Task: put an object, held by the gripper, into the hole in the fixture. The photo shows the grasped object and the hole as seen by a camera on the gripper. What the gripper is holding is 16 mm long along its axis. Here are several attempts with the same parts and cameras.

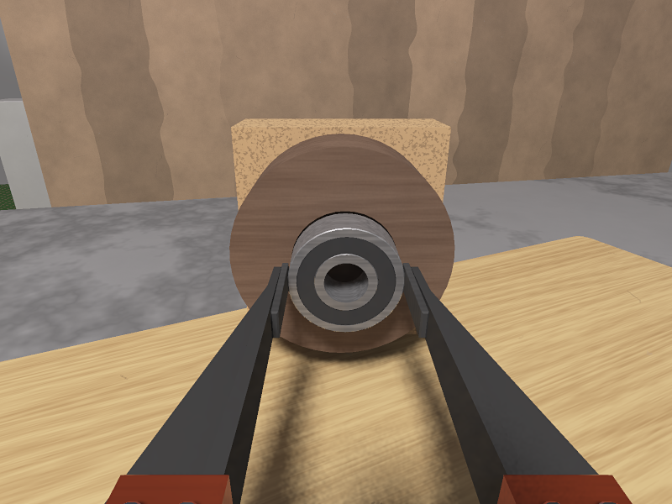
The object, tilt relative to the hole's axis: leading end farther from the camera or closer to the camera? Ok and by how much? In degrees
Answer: 0°
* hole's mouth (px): (344, 261)
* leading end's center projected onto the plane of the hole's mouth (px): (344, 261)

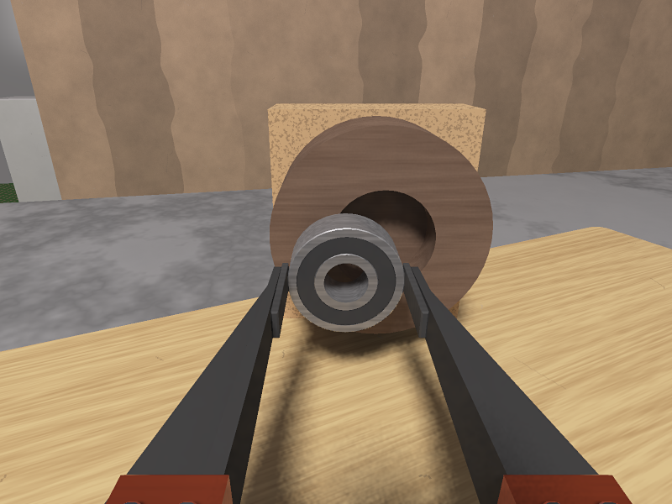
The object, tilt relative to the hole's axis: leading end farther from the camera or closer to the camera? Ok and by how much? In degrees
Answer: 0°
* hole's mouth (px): (383, 241)
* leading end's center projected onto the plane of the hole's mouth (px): (344, 257)

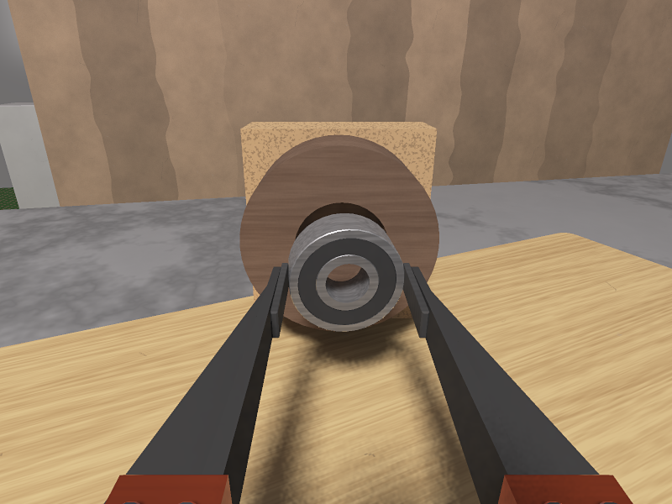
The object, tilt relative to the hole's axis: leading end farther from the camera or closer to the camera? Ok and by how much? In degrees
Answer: closer, 3°
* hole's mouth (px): (341, 248)
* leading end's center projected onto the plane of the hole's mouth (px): (340, 241)

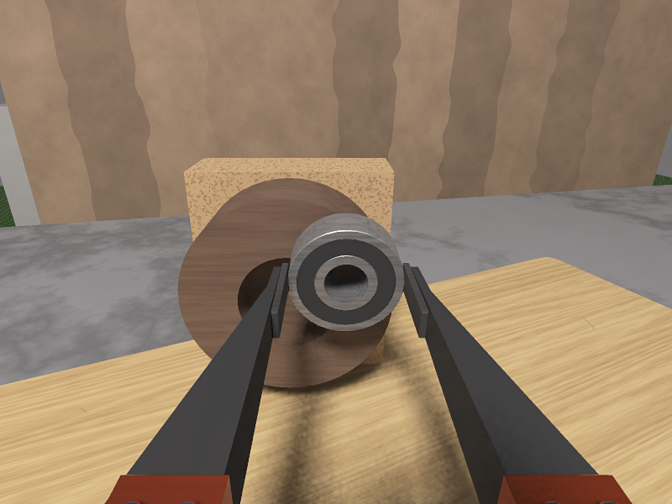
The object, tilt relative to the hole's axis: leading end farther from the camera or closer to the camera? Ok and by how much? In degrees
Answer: closer, 3°
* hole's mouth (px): (288, 303)
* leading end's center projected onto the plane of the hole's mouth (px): (344, 260)

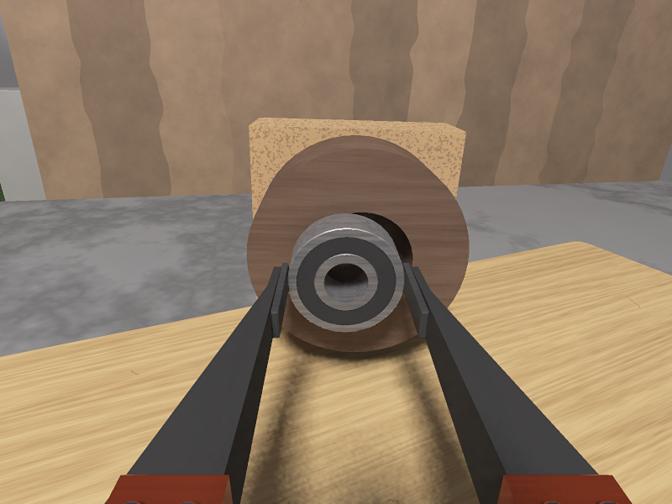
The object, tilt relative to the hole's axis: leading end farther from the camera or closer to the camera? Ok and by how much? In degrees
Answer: 0°
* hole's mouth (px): (360, 262)
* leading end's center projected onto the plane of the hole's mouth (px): (344, 260)

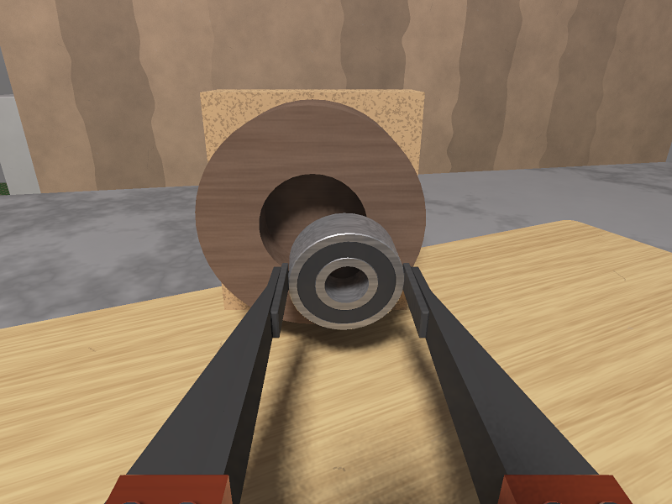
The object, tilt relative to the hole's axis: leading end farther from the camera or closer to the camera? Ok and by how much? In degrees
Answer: closer, 7°
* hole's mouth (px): (313, 227)
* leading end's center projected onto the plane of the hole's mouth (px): (342, 257)

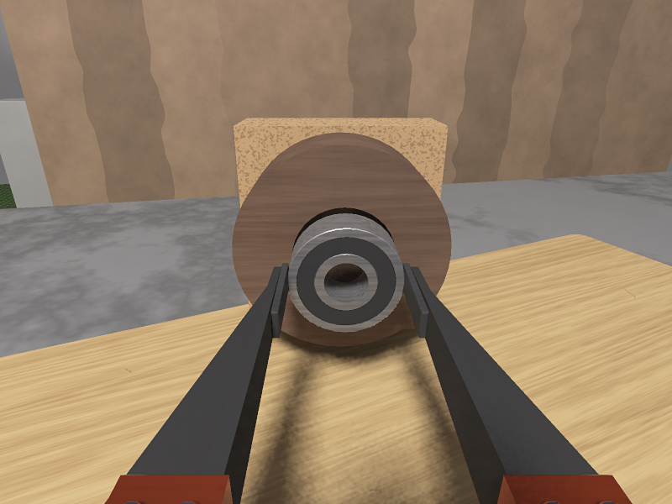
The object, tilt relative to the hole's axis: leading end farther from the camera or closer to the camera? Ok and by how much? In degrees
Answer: 0°
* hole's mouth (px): (344, 257)
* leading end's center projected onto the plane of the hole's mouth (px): (344, 256)

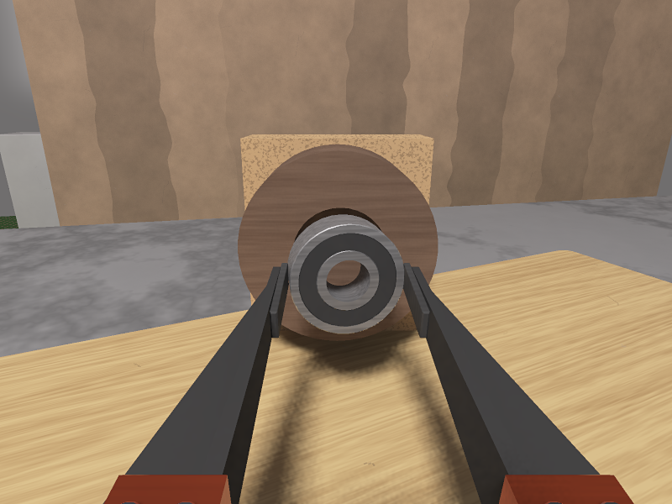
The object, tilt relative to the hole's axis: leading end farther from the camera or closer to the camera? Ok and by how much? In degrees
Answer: farther, 1°
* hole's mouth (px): (340, 254)
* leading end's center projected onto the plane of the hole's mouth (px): (339, 248)
